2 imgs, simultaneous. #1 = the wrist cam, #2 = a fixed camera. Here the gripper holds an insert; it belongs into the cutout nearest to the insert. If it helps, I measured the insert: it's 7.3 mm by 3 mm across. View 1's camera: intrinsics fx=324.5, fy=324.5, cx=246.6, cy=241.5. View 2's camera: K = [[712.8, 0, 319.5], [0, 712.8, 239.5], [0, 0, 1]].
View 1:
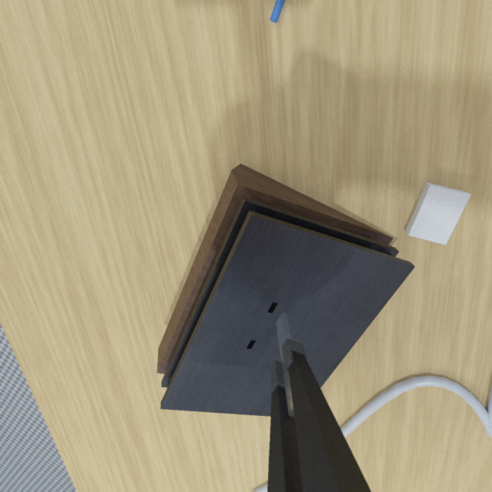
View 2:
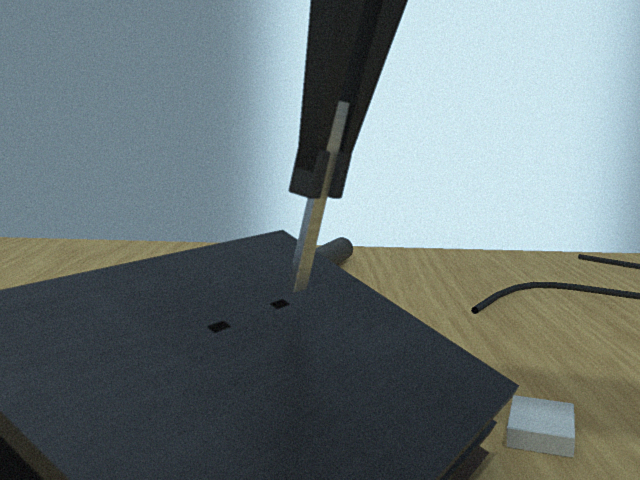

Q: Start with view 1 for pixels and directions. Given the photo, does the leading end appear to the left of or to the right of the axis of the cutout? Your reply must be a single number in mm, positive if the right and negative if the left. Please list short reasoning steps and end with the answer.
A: Leading end at (281, 318), cutout at (272, 307)
Gap along the axis ≈ 7.5 mm
Pushed straight in, it lands at (277, 308)
Its miss has a component of 4.4 px to the right
Scale that way ≈ 1.79 px/mm
Offset = 4.4 / 1.79 = 2.5 mm
So: 2.5
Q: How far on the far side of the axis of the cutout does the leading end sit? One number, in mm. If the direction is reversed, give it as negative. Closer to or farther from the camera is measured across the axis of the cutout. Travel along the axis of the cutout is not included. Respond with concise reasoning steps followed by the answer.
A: View 1: leading end at (281, 318), cutout at (272, 307)
View 2: leading end at (296, 289), cutout at (279, 304)
Let g be the gap along the axis, d the offset away from view 1's camera, and s the offset to the right in view 1
s ≈ 2.5 mm
In view 1 it looks 6.6 mm out along the axis: 0.72 g + 0.7 d - 0.01 s = 6.6
In view 2 it looks 6.2 mm out along the axis: 0.89 g - 0.44 d + 0.12 s = 6.2
Solving: g = 7.5 mm, d = 1.8 mm
So: 1.8
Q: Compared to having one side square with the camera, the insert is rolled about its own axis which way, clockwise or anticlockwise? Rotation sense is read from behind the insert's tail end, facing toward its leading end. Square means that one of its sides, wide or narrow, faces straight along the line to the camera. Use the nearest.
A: Clockwise
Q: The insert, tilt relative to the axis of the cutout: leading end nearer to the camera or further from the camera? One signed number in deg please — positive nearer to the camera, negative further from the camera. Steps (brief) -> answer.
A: If it were straight, the insert would be seen about 48° from end-on
It's seen about 36° from end-on
Its tail end leans 48 - 36 = 12° nearer to the camera, so its leading end points further from the camera
So: -12
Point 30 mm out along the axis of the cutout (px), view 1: (288, 350)
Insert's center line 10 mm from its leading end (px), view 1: (283, 329)
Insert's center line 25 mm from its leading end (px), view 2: (314, 210)
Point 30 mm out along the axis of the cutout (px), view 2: (315, 220)
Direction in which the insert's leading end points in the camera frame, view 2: [-0.22, 0.96, 0.19]
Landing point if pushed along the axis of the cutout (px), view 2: (287, 309)
